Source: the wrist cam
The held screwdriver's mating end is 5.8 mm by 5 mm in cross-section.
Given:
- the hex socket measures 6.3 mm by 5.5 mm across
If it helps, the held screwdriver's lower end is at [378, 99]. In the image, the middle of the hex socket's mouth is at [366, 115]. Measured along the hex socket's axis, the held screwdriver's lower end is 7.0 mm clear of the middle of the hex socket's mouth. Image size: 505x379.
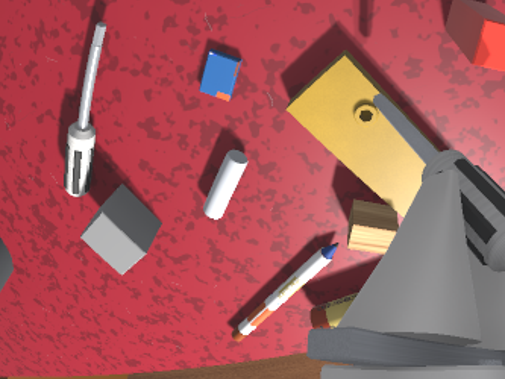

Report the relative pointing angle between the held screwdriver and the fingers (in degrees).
38

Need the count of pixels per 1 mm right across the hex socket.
2.3

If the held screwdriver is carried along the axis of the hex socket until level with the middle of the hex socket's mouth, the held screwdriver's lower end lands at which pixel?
[378, 93]

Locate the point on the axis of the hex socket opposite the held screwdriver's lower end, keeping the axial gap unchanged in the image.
[366, 122]

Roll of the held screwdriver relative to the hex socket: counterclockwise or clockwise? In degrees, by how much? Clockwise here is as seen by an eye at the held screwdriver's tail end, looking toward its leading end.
Can't tell exactly from this view: somewhere between 1° clockwise and 29° counterclockwise. A closer look or another angle would help.

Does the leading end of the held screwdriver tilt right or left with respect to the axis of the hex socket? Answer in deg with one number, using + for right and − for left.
-19

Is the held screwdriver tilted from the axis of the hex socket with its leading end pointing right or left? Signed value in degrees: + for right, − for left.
-19

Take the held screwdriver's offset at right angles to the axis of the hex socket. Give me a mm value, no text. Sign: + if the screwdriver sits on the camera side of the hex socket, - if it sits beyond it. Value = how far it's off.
10

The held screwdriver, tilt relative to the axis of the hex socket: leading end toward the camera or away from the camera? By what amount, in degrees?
4° toward
